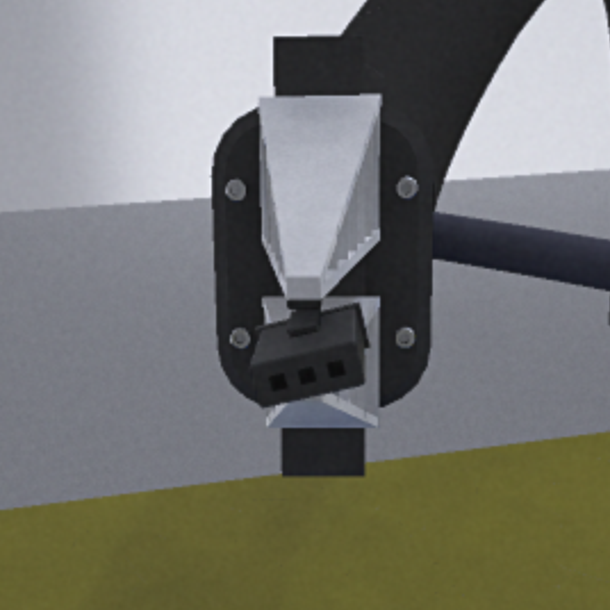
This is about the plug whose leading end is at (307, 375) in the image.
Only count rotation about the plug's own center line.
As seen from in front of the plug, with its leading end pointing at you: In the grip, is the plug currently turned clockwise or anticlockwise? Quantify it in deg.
anticlockwise, 13°

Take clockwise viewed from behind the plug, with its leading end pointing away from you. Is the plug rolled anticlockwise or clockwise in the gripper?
clockwise

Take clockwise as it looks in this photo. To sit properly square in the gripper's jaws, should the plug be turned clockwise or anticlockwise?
clockwise

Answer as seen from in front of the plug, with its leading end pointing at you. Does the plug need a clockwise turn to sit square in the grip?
yes
